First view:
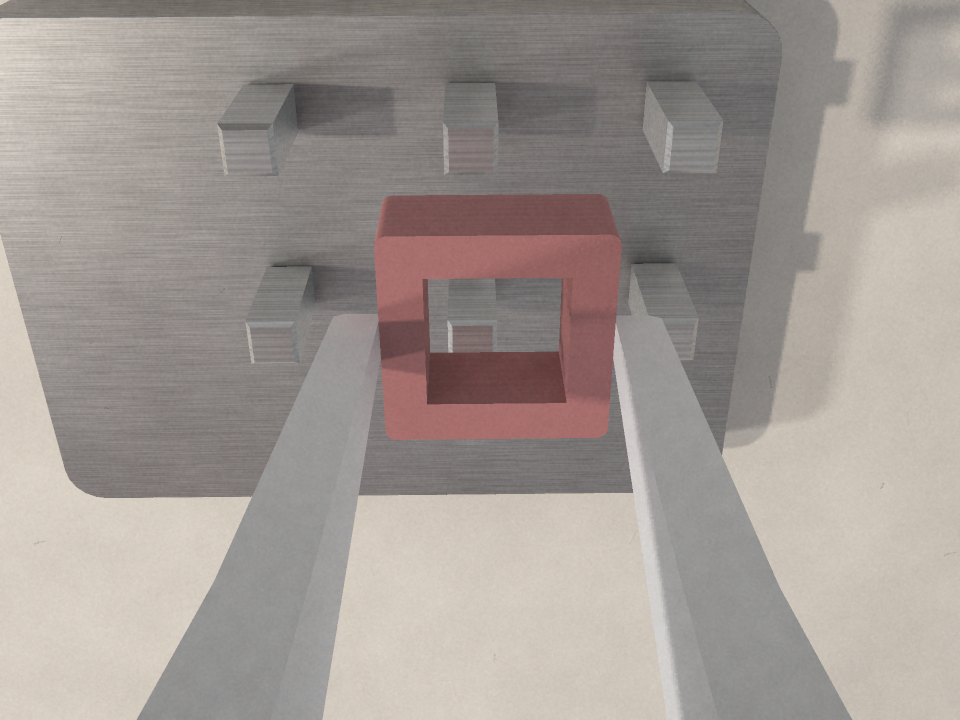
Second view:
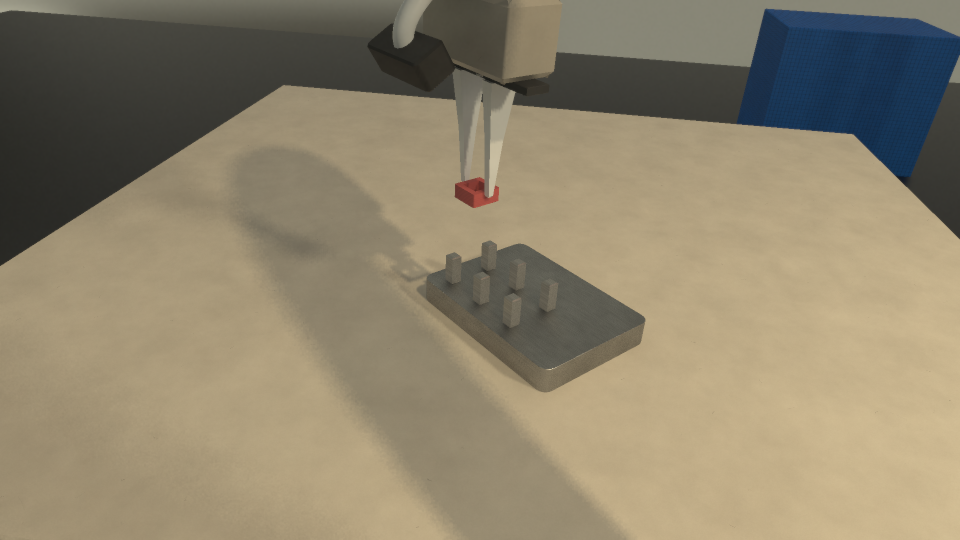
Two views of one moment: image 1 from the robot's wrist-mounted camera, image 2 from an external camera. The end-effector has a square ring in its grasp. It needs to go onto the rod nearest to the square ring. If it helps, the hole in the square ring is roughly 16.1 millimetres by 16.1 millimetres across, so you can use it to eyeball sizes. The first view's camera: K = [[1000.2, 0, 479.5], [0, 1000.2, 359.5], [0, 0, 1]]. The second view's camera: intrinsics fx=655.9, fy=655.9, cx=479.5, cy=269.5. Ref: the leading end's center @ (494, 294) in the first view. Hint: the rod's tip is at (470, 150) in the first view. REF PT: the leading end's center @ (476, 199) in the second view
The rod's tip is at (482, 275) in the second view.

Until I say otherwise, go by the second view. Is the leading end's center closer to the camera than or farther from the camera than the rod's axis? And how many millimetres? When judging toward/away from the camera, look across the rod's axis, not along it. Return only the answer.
2.7 mm closer
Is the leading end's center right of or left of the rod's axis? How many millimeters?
7.5 mm left
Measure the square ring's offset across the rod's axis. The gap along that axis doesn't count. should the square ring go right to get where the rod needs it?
yes
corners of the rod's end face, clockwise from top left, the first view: (448, 128), (493, 128), (493, 171), (449, 171)
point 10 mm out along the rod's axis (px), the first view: (471, 169)
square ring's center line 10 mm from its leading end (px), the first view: (496, 336)
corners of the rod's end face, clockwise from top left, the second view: (475, 274), (482, 271), (488, 275), (481, 278)
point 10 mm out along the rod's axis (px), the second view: (482, 265)
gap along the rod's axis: 73.2 mm
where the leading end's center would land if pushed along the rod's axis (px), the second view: (473, 276)
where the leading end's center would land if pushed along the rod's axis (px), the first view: (485, 110)
